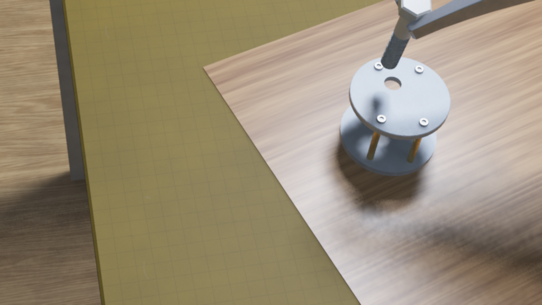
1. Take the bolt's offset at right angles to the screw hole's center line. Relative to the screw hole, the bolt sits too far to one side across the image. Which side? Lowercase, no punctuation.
left

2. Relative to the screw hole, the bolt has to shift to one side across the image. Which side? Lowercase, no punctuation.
right

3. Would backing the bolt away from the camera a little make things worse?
No

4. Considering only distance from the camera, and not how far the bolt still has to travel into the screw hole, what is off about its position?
It is too close to the camera

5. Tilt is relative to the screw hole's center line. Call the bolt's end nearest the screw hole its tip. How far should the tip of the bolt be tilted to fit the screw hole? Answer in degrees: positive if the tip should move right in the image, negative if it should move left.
+5°

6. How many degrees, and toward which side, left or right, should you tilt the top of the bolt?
5 degrees, left

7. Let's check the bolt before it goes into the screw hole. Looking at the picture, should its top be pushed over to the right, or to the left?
Left

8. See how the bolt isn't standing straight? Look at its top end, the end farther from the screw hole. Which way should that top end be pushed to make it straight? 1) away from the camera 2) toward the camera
1
